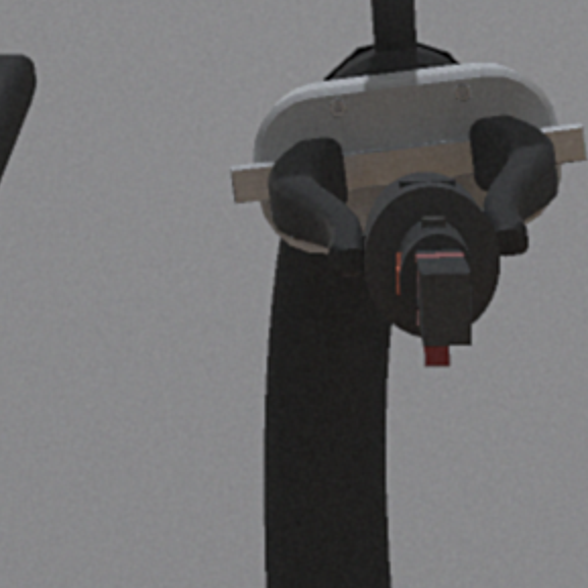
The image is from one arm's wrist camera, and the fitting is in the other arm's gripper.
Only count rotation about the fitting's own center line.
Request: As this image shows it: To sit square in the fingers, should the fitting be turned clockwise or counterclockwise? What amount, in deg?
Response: 6 degrees counterclockwise
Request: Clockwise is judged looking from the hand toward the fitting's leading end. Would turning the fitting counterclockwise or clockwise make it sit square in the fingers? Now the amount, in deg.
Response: 6 degrees clockwise
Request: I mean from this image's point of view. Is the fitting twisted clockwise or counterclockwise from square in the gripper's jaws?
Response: Clockwise
